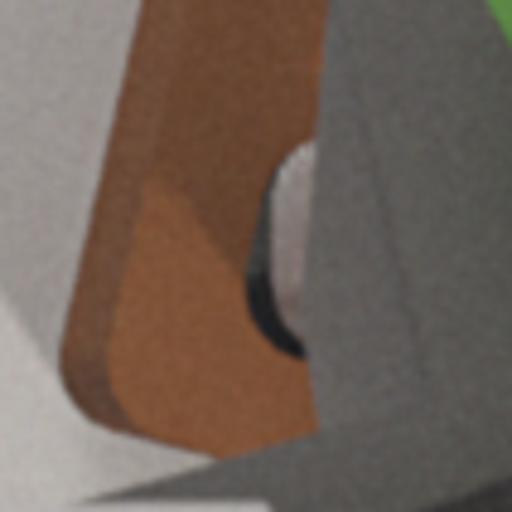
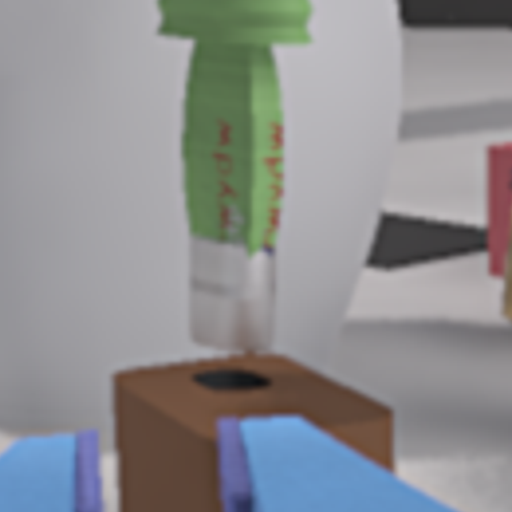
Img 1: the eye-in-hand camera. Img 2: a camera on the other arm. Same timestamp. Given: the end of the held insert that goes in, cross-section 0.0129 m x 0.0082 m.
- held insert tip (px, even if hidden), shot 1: (339,245)
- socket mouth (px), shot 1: (323,252)
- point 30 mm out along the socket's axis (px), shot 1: (466,224)
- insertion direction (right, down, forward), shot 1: [-0.05, 0.15, 0.99]
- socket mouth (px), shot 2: (231,380)
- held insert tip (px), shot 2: (231,343)
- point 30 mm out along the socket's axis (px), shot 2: (221,150)
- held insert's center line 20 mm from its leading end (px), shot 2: (232,189)
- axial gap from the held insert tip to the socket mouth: 4.9 mm
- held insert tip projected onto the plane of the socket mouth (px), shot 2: (233,380)
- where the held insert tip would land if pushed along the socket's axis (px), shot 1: (320,249)
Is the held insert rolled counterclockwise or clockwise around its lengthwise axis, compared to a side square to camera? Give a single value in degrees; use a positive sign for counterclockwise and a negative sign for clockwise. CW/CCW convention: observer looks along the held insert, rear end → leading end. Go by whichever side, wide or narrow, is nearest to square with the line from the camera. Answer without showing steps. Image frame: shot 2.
36
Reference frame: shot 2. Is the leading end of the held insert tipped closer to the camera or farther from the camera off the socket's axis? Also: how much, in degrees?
1° closer
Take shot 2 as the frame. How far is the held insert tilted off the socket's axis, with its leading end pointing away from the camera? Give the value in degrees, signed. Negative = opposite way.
-1
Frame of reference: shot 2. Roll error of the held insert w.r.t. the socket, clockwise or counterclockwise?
counterclockwise
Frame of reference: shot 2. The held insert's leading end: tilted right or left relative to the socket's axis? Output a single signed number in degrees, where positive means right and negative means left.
-3
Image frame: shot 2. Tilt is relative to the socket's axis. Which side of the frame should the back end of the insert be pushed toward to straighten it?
Left
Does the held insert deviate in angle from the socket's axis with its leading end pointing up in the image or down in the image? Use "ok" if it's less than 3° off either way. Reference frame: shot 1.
ok
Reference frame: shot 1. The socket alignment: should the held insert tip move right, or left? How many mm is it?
0.2 mm right
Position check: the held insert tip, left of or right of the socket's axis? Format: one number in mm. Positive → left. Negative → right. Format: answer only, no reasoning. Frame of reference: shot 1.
0.2
